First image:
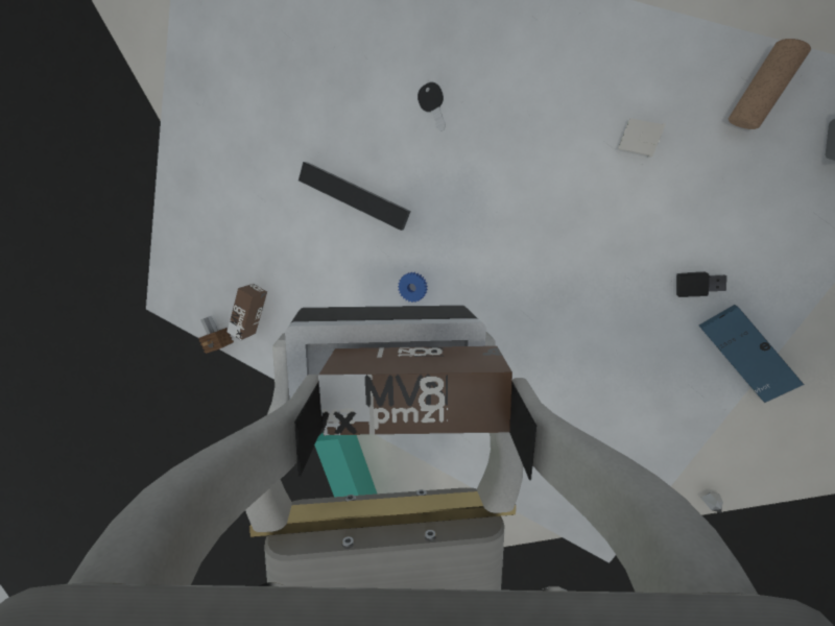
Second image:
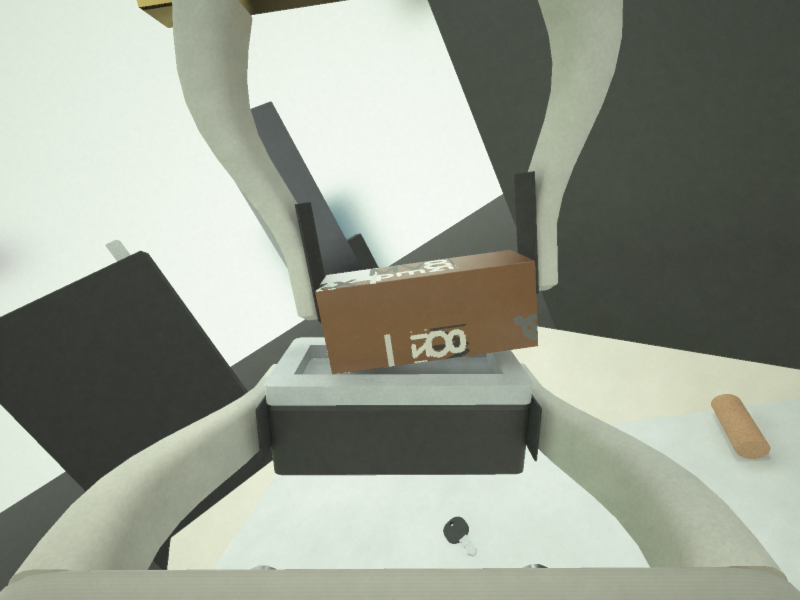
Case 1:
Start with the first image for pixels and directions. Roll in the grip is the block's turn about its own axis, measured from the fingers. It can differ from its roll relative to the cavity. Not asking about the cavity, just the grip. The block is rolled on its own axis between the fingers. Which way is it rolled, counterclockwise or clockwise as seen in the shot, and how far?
Counterclockwise, 2.0°
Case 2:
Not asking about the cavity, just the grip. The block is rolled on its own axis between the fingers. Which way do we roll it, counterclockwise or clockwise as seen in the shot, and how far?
Clockwise, 2.0°
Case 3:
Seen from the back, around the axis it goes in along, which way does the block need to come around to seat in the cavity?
Clockwise
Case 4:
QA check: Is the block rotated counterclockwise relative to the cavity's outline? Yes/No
Yes
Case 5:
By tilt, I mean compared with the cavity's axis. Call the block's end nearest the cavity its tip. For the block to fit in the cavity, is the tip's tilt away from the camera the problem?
Yes
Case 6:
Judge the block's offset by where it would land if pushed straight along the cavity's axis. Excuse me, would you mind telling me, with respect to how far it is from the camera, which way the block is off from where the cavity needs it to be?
Too far from the camera
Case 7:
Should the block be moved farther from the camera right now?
No
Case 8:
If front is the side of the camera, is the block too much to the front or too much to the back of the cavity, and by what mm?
Too much to the back, 2.5 mm.
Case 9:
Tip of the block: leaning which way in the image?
Right
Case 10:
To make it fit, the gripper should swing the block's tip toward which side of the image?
Left
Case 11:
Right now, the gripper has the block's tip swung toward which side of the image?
Right
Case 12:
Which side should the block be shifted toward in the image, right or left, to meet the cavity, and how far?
Left, 9.6 mm
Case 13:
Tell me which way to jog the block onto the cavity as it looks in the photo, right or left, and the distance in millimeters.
Left, 9.6 millimeters
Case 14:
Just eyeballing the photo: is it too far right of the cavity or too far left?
It's too far right.
